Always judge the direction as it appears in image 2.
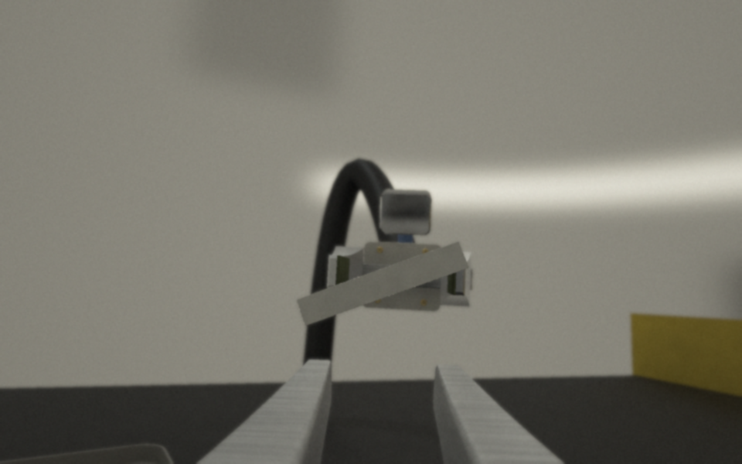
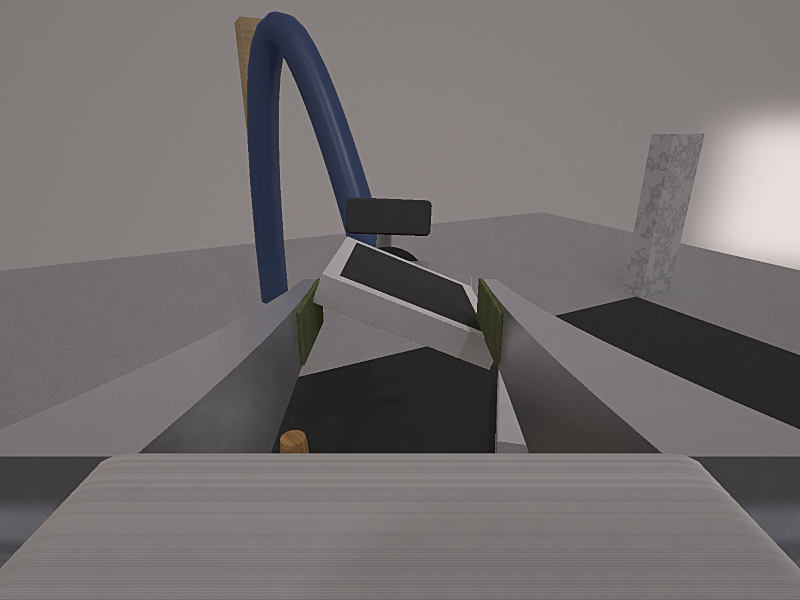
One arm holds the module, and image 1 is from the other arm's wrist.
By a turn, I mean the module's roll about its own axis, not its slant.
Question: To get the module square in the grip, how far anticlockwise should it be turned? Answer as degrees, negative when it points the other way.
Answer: +22
